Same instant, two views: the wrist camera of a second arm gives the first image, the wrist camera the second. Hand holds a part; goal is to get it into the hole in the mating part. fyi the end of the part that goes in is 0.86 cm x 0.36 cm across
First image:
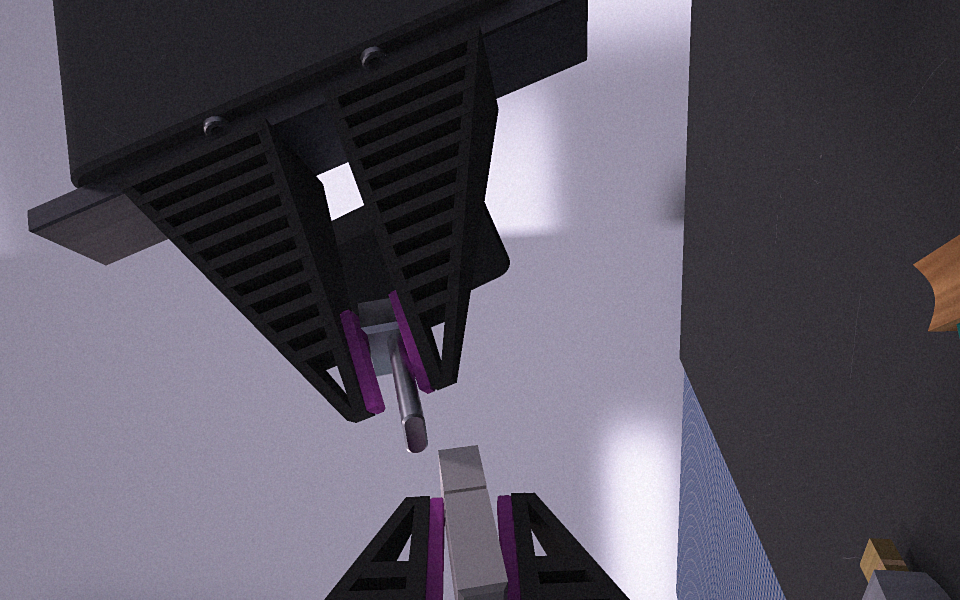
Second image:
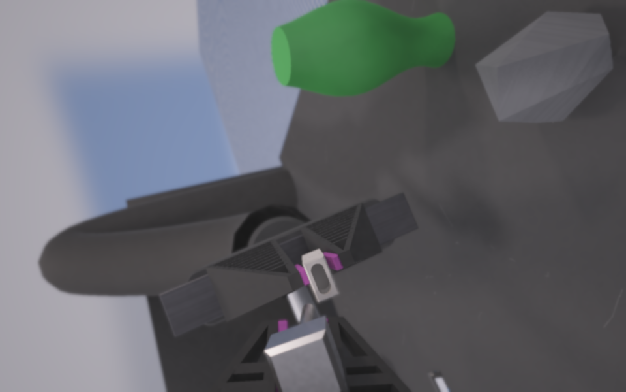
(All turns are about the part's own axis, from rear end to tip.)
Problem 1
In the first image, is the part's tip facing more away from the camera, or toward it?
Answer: Toward
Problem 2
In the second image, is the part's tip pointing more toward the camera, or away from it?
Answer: Away
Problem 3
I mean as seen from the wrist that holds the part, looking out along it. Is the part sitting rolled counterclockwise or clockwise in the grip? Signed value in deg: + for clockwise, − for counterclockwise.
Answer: -17
